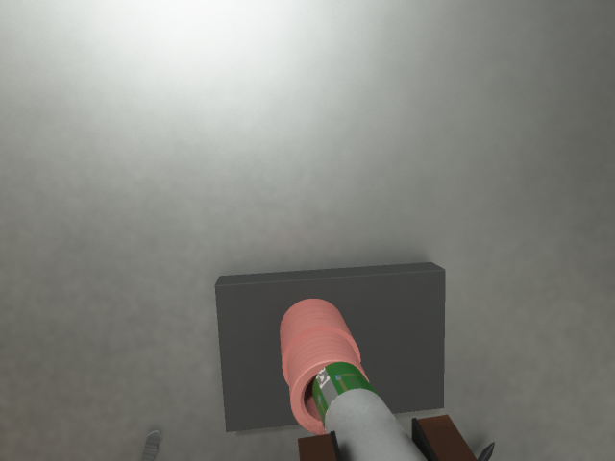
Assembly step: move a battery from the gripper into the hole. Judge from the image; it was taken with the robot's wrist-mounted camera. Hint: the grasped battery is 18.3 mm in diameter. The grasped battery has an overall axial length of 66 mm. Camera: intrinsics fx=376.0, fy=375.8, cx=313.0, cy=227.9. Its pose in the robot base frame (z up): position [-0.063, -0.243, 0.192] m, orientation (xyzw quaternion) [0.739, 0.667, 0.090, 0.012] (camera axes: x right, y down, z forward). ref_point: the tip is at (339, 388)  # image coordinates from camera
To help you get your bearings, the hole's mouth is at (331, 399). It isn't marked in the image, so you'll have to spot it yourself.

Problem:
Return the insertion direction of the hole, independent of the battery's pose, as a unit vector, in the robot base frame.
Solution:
[0.00, 0.00, -1.00]

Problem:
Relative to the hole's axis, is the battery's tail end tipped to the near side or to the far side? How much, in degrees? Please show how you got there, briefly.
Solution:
Tip at (339, 388)
30 mm back along its center line: (366, 438)
If it were straight, that would be at (360, 453)
The difference has a component of 11.5 px to the near side
At about 3.48 px/mm, that's 11.5 / 3.48 = 3.3 mm
Its tail end leans asin(3.3 / 30) = 6° that way, so its tip points to the far side
So: near side, 6°

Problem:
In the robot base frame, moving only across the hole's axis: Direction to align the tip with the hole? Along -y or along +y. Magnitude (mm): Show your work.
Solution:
Move right ≈ -3.4 mm, along [-0.19, 0.98, 0.00]
Move to the far side ≈ 3.7 mm, along [0.98, 0.19, 0.00]
y: -3.4 × 0.98 + 3.7 × 0.19 = -2.6 mm
So: -y, 2.6 mm

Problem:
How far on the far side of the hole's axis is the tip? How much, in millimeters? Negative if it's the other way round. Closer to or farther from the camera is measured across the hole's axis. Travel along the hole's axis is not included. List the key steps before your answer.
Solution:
Tip at (339, 388), hole at (331, 399)
Gap along the axis ≈ 1.3 mm
Pushed straight in, it lands at (338, 386)
Its miss has a component of 10.0 px to the near side
Scale that way ≈ 2.71 px/mm
Offset = 10.0 / 2.71 = 3.7 mm
So: -3.7

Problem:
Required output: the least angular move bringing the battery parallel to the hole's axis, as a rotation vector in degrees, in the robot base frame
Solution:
[3, 7, 0]

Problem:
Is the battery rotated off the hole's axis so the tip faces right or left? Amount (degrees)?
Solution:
left, 5°

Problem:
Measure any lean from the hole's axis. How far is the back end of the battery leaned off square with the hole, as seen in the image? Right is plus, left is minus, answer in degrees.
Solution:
5°
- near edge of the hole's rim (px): (324, 374)
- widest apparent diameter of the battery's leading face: 56 px
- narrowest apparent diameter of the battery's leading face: 52 px
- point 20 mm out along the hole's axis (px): (343, 440)
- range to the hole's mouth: 14.0 cm
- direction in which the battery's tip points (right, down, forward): [-0.16, -0.01, 0.99]
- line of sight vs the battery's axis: 27°
